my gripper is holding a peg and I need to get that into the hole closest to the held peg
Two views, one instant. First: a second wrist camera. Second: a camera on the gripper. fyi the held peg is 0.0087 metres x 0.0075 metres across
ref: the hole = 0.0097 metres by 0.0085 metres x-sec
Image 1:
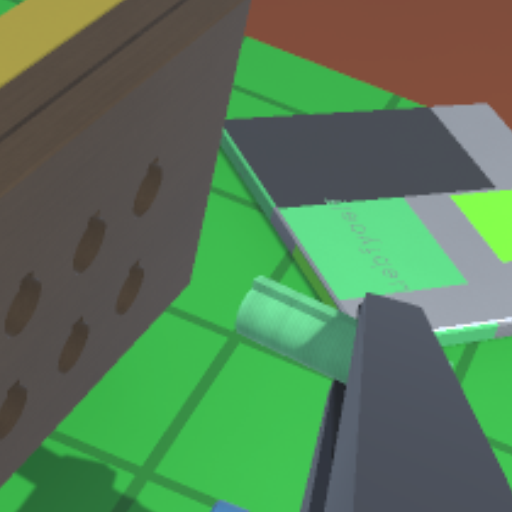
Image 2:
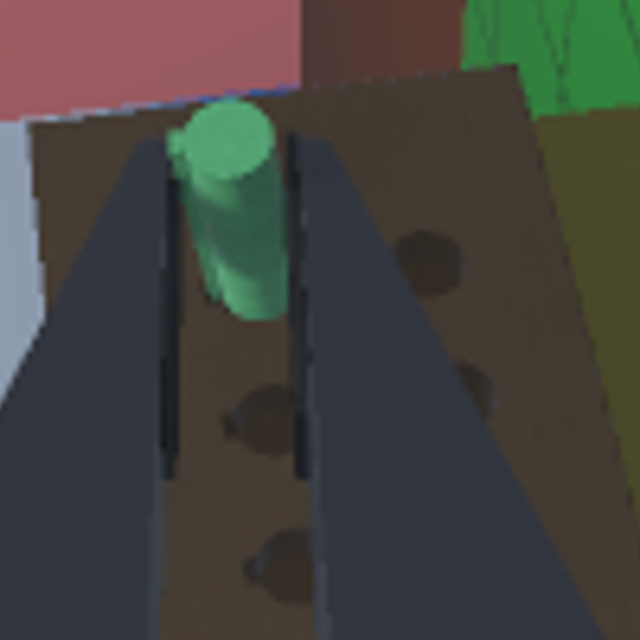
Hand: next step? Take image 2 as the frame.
Tilt the peg's back end 5° right and 7° away from the camera, pivoting on its tip. Roll it 7° counterclockwise, as seen from its back end. Move the peg 0.9 mm right and 1.5 mm towards the camera. Then slide it straight in.

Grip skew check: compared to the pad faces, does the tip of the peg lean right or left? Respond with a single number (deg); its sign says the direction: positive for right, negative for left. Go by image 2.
6
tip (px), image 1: [250, 308]
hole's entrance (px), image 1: [89, 245]
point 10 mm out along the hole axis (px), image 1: [153, 275]
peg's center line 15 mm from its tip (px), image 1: [346, 353]
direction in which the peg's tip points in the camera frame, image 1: [-0.87, -0.41, 0.30]
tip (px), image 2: [261, 285]
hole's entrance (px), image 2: [274, 420]
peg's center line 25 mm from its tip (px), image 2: [233, 161]
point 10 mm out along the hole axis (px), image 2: [273, 372]
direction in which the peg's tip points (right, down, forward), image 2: [0.13, 0.46, 0.88]
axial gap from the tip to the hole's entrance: 24.0 mm
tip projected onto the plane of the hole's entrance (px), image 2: [265, 407]
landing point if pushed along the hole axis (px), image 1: [96, 236]
